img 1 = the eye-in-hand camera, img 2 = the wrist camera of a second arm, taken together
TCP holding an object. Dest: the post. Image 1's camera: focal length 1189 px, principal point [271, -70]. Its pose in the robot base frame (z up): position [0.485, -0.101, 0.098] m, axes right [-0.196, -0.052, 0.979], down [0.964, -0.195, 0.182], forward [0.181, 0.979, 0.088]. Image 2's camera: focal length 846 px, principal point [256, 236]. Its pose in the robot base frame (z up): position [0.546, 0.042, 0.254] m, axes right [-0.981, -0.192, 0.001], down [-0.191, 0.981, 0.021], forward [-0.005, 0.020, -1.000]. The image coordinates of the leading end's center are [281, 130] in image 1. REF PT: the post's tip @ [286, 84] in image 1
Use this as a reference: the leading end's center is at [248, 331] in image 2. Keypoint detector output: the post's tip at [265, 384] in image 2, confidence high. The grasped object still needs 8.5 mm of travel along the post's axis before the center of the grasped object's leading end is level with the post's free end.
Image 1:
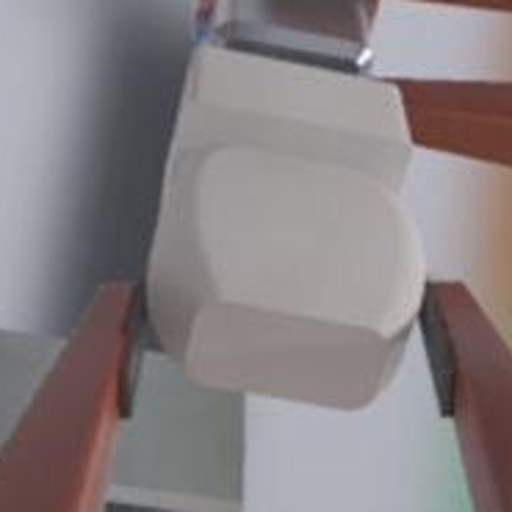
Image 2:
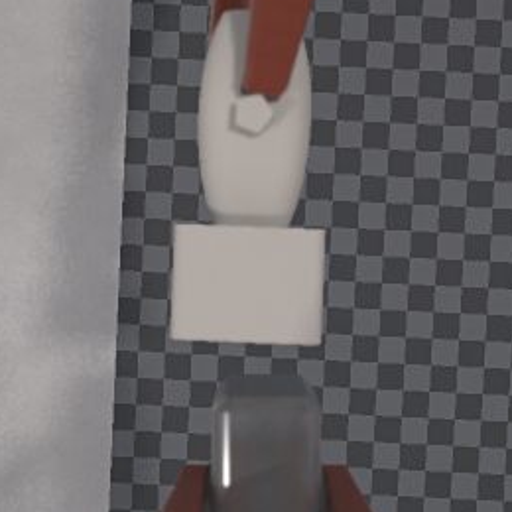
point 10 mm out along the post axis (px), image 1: [286, 119]
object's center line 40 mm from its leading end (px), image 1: [285, 308]
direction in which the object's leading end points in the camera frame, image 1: [0.00, -0.34, 0.94]
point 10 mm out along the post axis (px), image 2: [265, 321]
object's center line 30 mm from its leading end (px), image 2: [255, 141]
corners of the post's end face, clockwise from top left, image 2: [229, 374], [300, 374], [308, 396], [224, 396]
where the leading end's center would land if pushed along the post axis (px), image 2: [248, 384]
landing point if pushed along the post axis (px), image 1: [281, 100]

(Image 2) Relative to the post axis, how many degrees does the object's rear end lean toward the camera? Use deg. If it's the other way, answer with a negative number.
0

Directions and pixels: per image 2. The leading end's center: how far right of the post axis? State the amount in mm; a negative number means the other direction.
-2.8

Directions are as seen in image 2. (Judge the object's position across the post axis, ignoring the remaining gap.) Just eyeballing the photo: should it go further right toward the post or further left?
It should go further right.

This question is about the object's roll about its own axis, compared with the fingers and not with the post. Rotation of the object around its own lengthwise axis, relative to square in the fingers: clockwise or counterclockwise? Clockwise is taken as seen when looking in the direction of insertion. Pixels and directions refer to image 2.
clockwise

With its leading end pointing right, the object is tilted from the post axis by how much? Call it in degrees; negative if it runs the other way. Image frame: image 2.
-2

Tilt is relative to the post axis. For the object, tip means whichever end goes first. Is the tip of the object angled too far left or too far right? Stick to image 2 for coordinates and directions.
Too far left
